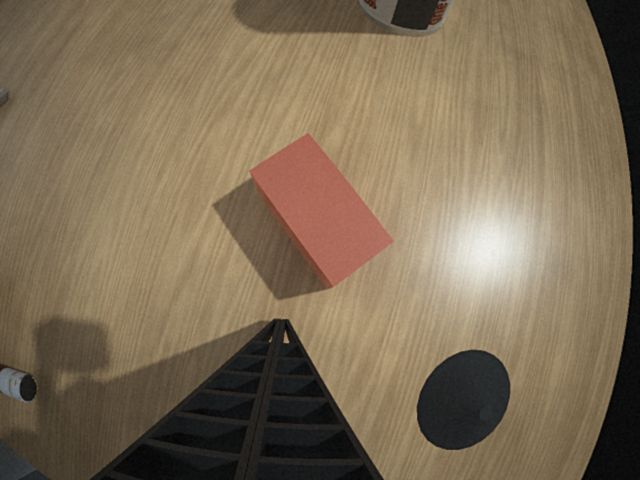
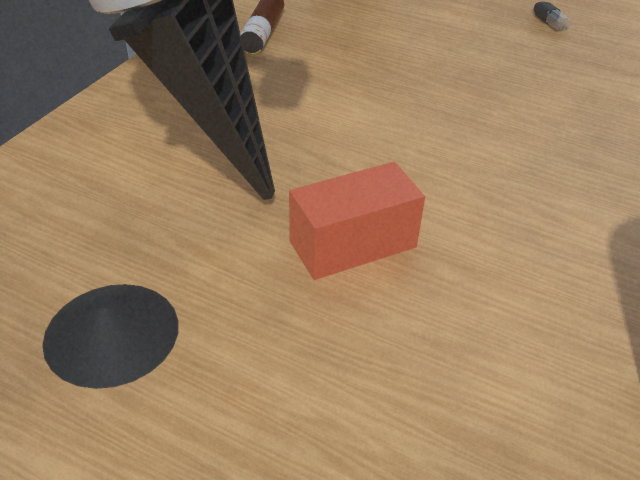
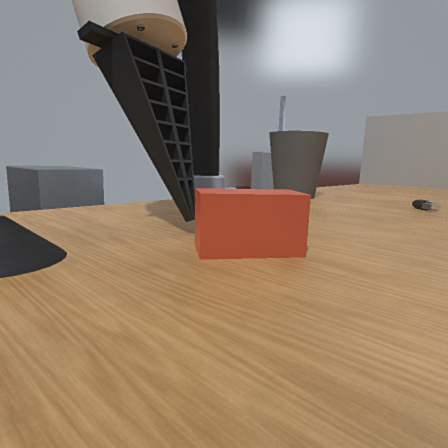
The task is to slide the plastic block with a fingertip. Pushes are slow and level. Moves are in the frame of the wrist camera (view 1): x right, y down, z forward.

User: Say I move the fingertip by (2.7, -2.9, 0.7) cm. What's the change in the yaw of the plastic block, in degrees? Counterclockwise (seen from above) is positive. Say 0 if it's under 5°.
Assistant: 21

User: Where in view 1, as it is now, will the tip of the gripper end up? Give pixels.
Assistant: (339, 259)
